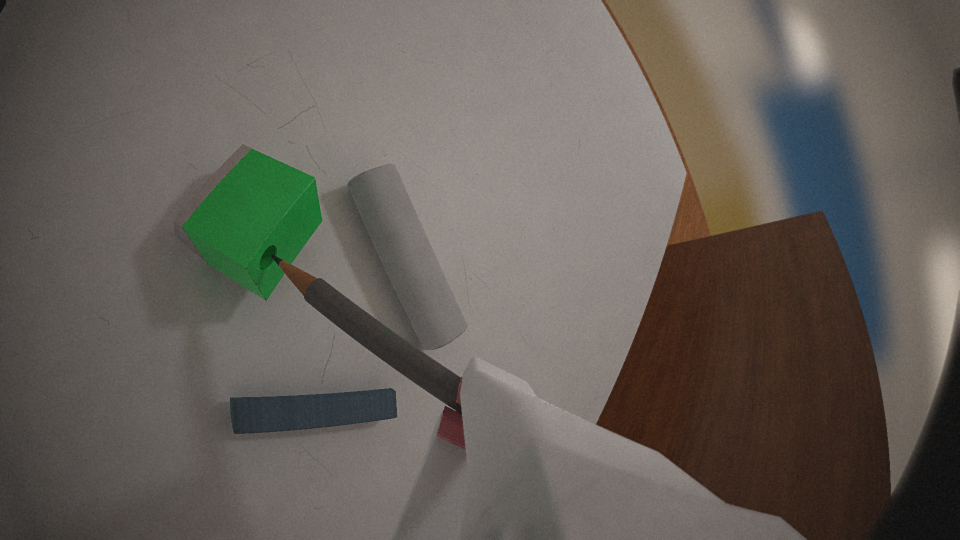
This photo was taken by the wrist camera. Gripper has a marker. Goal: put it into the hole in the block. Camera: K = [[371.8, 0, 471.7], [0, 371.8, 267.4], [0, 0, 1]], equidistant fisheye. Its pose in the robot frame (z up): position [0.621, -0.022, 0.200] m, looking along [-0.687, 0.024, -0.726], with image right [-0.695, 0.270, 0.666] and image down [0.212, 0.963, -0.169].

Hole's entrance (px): (268, 258)
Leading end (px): (272, 255)
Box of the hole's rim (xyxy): [260, 245, 276, 270]
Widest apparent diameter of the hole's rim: 27 px
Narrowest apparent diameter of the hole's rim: 12 px
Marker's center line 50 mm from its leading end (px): (358, 324)
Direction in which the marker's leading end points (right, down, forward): [-0.84, -0.53, 0.14]
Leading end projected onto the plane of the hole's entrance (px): (270, 254)
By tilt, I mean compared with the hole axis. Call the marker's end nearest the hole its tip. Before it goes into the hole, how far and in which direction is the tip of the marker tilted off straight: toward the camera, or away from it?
8° away from the camera
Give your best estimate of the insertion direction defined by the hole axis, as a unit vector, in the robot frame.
[0.55, -0.66, -0.52]
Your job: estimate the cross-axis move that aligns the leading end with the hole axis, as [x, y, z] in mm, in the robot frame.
[1.1, 1.4, -0.6]
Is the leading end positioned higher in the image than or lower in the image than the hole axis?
Higher
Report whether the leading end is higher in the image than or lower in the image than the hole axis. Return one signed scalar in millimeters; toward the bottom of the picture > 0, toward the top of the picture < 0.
-1.9
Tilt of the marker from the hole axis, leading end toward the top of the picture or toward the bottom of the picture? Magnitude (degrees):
Up, 9°
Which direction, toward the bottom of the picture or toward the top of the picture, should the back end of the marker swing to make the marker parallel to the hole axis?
Up
